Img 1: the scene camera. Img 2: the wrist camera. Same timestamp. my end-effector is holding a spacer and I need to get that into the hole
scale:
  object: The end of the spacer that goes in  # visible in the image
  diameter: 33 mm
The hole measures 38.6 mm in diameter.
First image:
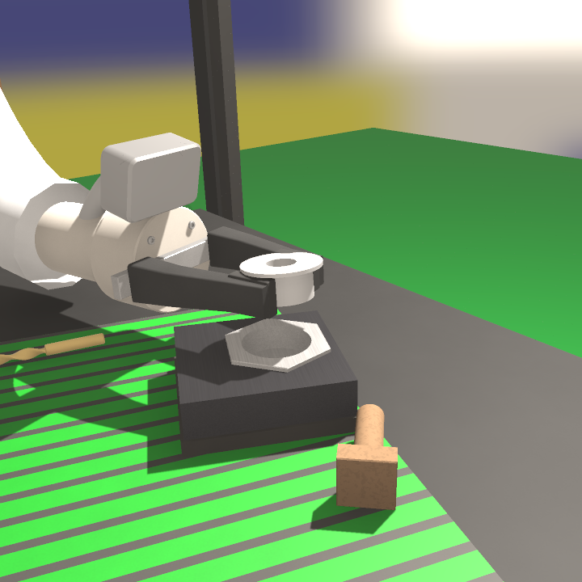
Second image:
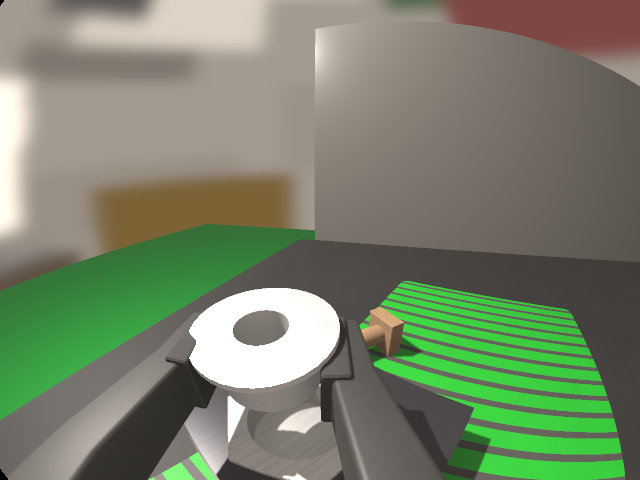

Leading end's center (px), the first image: (284, 296)
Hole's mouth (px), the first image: (276, 341)
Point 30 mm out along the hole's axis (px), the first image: (274, 290)
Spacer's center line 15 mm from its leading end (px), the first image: (281, 270)
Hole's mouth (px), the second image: (297, 417)
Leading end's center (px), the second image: (272, 370)
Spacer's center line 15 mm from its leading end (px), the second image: (263, 337)
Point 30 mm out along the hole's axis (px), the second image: (291, 362)
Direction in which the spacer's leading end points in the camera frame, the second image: [0.05, 0.95, 0.32]
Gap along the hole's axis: 24.4 mm
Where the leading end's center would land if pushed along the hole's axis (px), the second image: (280, 413)
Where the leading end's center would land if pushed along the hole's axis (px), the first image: (285, 336)

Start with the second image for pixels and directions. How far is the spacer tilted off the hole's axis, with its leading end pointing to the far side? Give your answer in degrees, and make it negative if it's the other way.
5

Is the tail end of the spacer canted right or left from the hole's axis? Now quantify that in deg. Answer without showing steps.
Left, 4 deg

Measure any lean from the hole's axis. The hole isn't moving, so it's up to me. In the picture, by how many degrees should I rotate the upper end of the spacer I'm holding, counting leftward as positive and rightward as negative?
-4°

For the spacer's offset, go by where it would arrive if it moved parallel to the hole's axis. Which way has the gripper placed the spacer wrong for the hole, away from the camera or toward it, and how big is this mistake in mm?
Away from the camera, 2.8 mm.

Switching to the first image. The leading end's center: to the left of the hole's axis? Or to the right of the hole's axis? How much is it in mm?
Right, 5.1 mm

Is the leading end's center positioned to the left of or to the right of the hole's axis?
Right
